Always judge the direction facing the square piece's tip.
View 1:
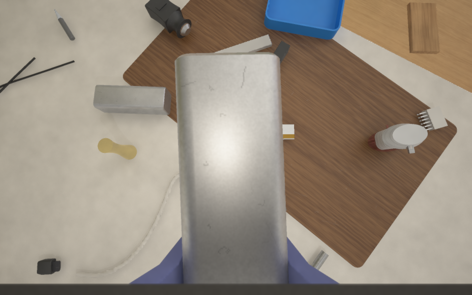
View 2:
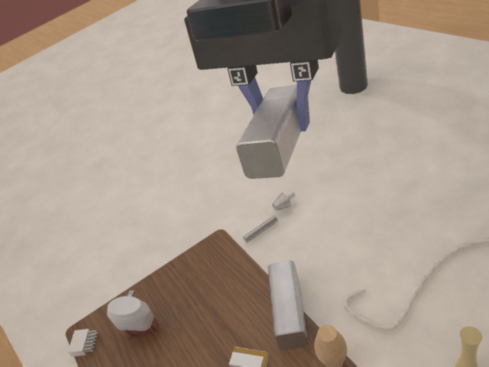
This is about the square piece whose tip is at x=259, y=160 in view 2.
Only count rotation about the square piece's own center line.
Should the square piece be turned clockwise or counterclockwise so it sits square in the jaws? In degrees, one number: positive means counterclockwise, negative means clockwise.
-3.2
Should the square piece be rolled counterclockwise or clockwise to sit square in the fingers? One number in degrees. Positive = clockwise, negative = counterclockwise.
+3.2
